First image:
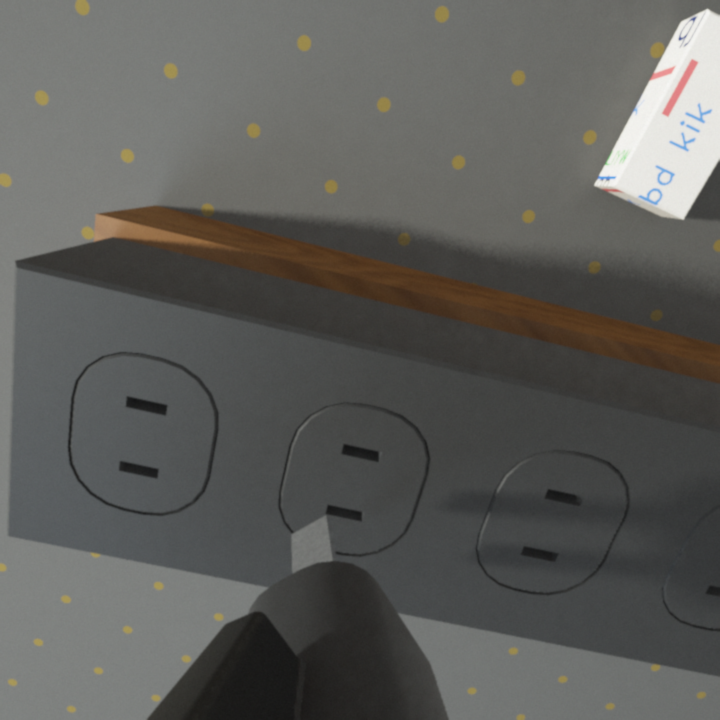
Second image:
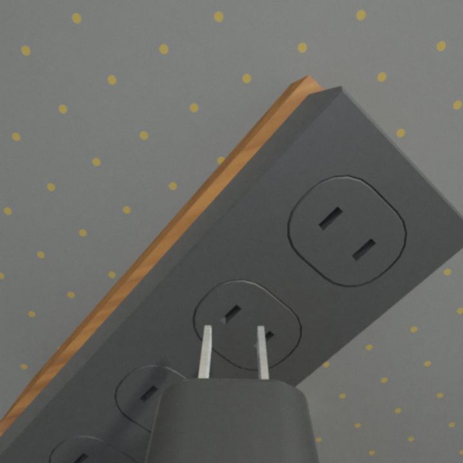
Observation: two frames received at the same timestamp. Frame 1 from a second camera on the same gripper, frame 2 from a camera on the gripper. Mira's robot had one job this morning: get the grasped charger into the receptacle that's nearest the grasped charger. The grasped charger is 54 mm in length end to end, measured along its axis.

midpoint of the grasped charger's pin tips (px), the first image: (330, 555)
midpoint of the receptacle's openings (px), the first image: (353, 483)
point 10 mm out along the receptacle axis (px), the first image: (351, 518)
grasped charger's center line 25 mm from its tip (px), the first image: (348, 688)
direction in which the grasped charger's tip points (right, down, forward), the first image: [-0.14, -0.27, 0.95]
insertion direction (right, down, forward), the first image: [0.00, -0.33, 0.94]
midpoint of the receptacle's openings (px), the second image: (247, 327)
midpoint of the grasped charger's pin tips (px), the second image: (234, 334)
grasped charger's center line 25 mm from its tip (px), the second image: (232, 436)
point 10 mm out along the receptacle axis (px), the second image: (249, 351)
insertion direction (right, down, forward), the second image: [0.00, -0.33, 0.95]
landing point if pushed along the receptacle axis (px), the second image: (234, 309)
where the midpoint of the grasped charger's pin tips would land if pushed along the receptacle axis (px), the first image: (334, 513)
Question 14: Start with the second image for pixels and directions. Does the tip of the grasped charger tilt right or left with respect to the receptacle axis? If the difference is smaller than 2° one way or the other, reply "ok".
ok
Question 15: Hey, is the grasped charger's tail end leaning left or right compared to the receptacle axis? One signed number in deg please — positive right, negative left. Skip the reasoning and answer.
-1
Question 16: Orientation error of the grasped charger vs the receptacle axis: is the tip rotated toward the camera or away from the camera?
toward
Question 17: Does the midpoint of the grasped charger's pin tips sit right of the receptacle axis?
no
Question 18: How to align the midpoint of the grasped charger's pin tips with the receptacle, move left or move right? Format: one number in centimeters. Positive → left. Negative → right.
-0.36
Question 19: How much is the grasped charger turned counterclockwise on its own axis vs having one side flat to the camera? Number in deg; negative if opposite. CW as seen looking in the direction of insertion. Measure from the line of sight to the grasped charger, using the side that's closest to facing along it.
0
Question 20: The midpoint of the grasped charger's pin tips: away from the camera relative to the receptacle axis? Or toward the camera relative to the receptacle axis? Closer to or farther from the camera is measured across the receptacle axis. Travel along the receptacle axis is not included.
toward
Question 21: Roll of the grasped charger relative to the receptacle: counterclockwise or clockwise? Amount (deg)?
counterclockwise, 42°
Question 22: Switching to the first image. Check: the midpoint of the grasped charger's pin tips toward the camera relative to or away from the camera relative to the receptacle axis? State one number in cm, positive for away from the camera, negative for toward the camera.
0.64
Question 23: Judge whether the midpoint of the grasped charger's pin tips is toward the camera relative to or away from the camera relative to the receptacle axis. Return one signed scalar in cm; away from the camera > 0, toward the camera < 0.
0.64
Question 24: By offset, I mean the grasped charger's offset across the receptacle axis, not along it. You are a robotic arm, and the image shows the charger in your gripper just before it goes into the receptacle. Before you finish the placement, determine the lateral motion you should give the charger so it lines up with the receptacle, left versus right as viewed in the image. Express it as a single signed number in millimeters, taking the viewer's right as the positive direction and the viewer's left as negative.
+3.1 mm
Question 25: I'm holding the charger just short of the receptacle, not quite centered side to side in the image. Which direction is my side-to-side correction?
Rightward.
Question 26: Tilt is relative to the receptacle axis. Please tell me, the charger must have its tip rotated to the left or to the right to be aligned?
To the right.
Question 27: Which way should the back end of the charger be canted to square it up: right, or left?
It should be canted left.
